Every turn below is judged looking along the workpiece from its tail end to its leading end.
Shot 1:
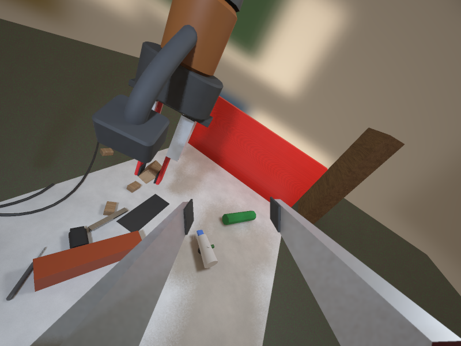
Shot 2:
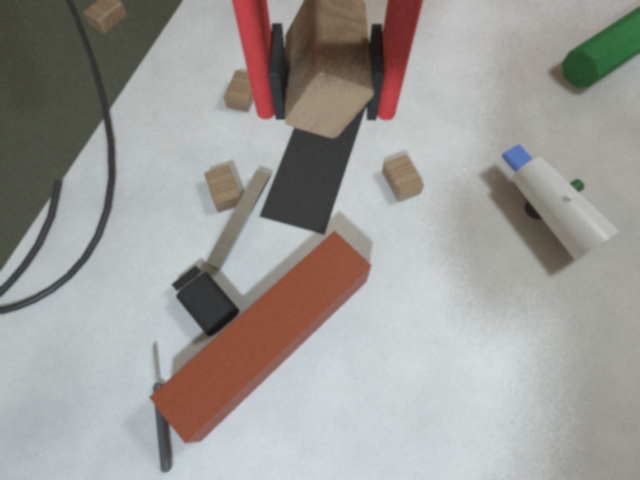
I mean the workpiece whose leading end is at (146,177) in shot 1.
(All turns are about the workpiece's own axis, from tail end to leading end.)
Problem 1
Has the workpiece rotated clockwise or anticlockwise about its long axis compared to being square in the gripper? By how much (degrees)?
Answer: Anticlockwise, 28°
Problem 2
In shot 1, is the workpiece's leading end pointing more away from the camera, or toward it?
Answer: Toward
